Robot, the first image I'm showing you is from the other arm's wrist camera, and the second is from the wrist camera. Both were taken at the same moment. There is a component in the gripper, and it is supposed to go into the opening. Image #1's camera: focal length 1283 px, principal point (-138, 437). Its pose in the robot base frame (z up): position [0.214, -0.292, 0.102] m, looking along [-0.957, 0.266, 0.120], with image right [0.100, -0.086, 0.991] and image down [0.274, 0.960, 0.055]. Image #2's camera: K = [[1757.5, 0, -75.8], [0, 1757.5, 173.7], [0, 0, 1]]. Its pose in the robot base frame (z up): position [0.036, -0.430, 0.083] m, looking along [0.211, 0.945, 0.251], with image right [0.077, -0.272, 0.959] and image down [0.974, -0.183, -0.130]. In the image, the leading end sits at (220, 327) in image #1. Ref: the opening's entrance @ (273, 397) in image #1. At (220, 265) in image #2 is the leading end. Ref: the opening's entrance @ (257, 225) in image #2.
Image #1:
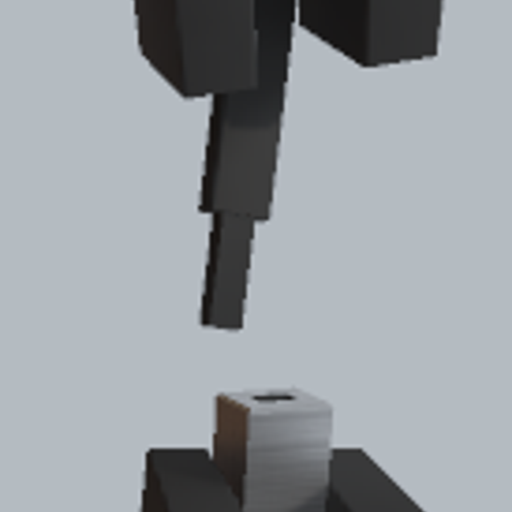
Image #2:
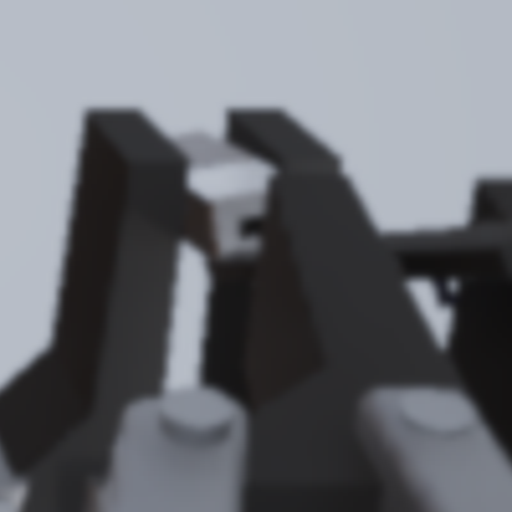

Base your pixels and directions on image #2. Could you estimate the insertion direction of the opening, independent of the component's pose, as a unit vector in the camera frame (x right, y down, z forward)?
[-0.16, -0.20, 0.97]
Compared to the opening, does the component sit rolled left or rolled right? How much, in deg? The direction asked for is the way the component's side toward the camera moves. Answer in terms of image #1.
Hard to tell from this view: probably between 21° left and 12° right. A closer look or another angle would help.
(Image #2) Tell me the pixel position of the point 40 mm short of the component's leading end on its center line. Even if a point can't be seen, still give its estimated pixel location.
(452, 252)
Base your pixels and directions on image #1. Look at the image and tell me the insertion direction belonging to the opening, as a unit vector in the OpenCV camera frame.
[0.03, 0.96, 0.28]
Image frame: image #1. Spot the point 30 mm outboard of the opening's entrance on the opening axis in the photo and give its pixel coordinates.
(291, 113)
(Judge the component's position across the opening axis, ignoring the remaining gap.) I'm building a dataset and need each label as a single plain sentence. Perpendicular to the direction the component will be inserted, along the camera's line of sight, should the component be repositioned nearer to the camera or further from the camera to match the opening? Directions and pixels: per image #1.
It should be repositioned further from the camera.
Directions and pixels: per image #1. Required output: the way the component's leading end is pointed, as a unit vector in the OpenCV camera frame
[-0.12, 0.99, 0.01]
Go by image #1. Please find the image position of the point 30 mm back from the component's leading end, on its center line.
(255, 44)
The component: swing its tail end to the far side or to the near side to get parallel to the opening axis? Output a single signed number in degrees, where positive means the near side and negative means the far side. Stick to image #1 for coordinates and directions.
17
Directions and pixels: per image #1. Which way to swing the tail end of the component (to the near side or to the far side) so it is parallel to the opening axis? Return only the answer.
near side
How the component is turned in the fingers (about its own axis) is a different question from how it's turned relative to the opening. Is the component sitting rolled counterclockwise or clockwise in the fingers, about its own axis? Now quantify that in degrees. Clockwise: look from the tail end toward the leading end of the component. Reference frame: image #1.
Hard to tell from this view: probably between 1° clockwise and 32° counterclockwise. I'd look again from closer, or from another side.
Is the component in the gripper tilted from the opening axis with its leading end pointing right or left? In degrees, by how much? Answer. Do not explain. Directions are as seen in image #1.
left, 4°
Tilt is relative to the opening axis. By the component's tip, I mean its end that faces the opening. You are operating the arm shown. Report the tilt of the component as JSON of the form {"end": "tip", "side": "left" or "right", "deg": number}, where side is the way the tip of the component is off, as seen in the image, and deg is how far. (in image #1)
{"end": "tip", "side": "left", "deg": 4}
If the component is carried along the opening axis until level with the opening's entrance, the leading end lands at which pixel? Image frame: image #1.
(216, 404)
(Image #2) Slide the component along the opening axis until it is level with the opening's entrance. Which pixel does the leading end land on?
(195, 246)
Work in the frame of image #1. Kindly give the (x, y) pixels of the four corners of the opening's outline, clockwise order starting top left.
(249, 396), (286, 393), (298, 399), (260, 402)
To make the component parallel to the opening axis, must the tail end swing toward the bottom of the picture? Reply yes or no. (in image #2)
yes
